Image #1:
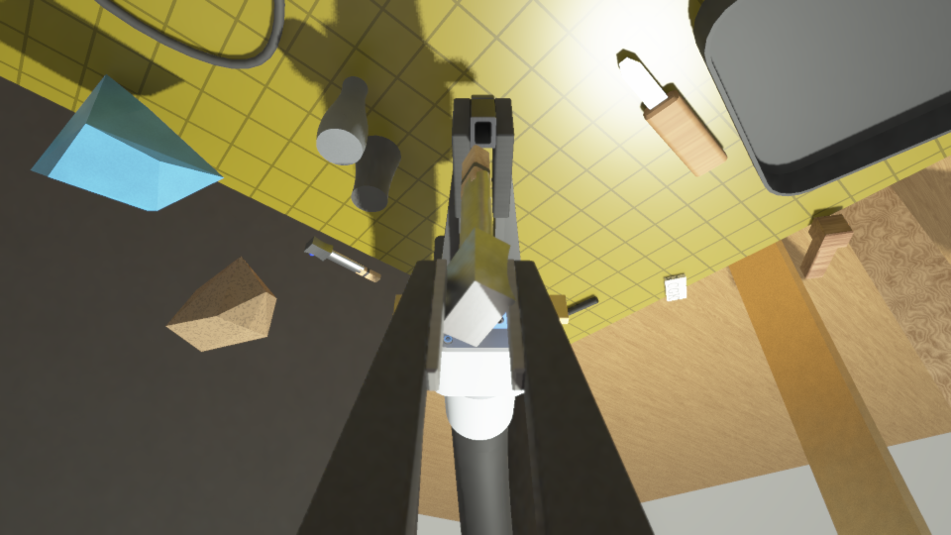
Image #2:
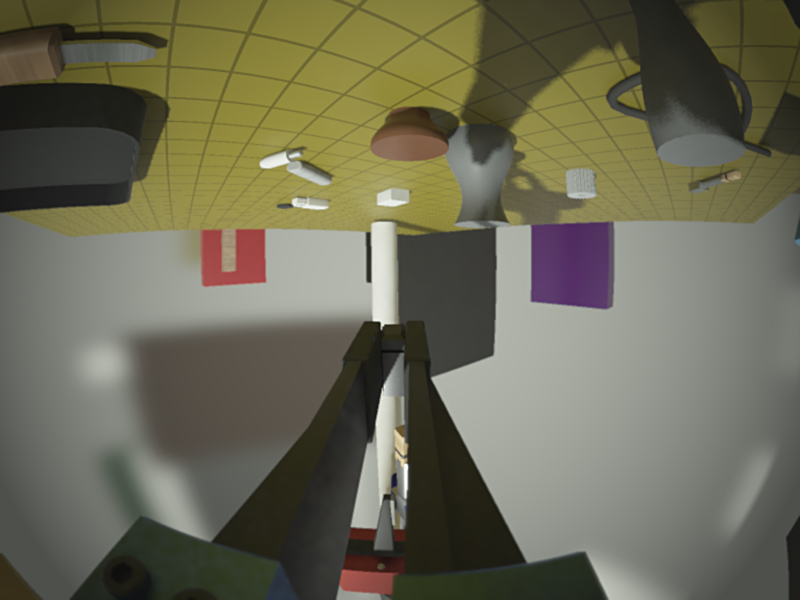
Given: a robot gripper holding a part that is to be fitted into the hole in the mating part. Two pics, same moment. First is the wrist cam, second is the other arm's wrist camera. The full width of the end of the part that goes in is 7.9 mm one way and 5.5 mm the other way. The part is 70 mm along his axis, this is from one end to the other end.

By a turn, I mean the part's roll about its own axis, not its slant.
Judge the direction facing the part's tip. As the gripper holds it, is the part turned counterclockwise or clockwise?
Counterclockwise

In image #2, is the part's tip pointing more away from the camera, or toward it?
Toward

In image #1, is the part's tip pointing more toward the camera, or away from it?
Away

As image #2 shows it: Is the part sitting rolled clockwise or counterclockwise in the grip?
Counterclockwise

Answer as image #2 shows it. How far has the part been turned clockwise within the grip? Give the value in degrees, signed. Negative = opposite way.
-31
